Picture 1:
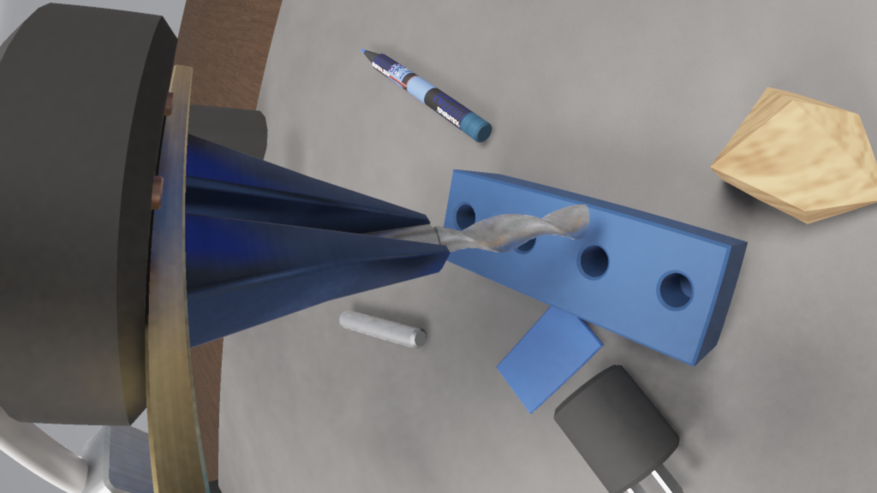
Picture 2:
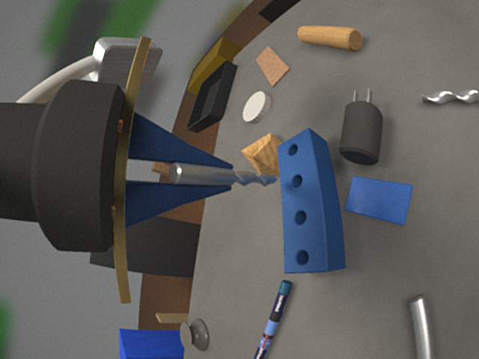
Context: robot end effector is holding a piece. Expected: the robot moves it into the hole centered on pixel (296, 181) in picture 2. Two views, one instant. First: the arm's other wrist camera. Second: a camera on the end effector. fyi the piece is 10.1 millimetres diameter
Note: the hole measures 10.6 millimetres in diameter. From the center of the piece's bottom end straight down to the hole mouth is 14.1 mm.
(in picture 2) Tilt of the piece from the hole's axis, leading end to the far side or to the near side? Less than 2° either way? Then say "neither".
far side
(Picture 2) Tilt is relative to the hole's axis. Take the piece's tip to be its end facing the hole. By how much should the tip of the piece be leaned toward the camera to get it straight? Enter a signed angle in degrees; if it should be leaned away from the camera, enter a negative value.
19.4°
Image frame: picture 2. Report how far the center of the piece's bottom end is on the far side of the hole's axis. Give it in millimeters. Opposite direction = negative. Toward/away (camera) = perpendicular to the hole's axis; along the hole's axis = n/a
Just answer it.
12
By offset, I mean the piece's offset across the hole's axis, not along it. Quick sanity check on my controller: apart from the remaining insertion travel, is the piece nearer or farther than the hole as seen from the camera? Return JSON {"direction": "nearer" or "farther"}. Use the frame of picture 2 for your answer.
{"direction": "farther"}
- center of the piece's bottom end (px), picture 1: (584, 221)
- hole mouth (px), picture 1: (592, 261)
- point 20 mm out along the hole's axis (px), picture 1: (561, 266)
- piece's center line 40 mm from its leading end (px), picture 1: (465, 239)
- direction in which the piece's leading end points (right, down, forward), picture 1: [0.90, -0.14, 0.40]
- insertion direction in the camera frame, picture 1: [0.72, -0.04, 0.69]
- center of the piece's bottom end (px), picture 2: (271, 180)
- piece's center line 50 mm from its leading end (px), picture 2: (229, 177)
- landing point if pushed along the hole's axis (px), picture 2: (283, 185)
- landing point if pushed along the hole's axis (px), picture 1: (604, 221)
